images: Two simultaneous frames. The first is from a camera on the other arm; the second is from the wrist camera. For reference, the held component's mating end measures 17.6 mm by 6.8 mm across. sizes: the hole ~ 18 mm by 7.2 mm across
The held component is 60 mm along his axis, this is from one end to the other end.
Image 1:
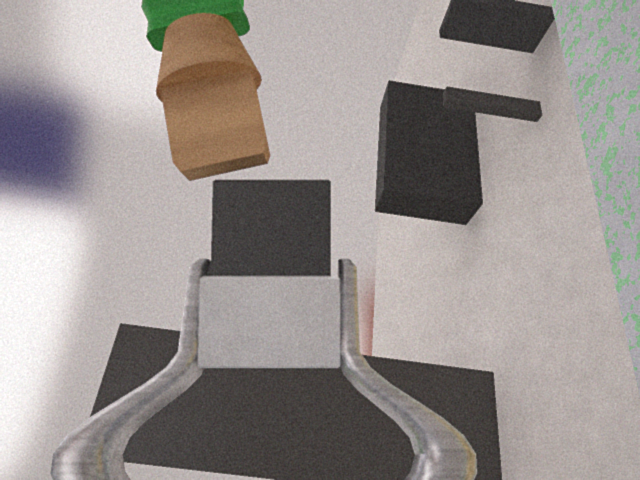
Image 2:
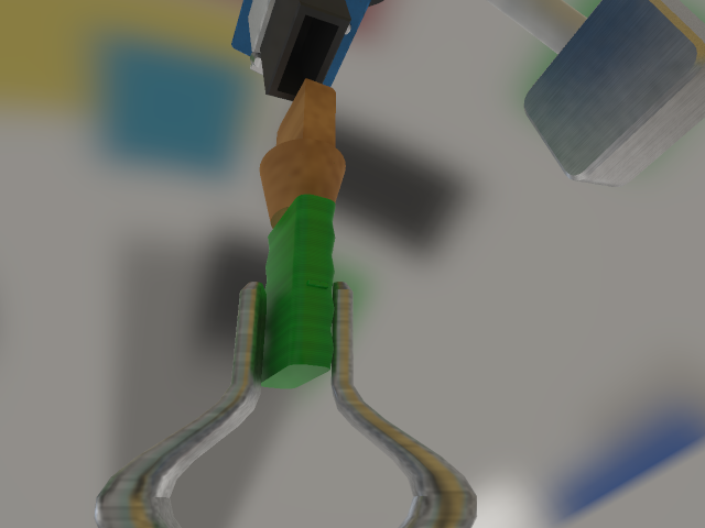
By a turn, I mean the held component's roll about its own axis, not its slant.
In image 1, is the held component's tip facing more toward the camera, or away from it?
Toward
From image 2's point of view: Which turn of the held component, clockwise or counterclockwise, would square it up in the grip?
Counterclockwise
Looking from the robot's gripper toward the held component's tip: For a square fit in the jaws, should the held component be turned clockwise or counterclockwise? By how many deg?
26 deg counterclockwise
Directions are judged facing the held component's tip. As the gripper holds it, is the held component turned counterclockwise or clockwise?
Counterclockwise
